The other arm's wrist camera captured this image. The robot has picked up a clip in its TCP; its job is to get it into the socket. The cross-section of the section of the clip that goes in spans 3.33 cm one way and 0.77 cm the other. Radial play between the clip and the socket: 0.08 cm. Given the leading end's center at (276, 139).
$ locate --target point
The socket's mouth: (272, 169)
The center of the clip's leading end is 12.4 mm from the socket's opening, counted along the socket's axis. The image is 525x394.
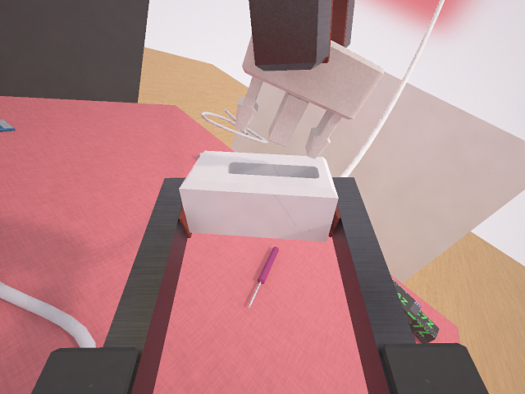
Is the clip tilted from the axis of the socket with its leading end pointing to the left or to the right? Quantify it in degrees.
left, 21 degrees
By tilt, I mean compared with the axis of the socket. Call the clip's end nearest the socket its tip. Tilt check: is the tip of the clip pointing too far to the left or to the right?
left
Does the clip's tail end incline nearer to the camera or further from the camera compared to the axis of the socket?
nearer
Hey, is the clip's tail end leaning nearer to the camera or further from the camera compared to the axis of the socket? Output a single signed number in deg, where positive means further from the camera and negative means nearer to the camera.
-3
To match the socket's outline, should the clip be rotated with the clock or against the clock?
with
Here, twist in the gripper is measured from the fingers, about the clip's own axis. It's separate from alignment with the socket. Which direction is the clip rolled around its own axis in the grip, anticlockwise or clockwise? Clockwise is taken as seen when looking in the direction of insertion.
anticlockwise
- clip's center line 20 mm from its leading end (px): (304, 82)
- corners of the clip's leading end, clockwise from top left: (237, 118), (312, 149), (315, 159), (234, 127)
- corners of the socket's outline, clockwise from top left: (230, 161), (317, 166), (320, 178), (225, 173)
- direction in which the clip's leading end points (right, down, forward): [-0.37, 0.70, 0.60]
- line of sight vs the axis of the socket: 61 degrees
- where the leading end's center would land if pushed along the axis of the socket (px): (274, 170)
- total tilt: 21 degrees
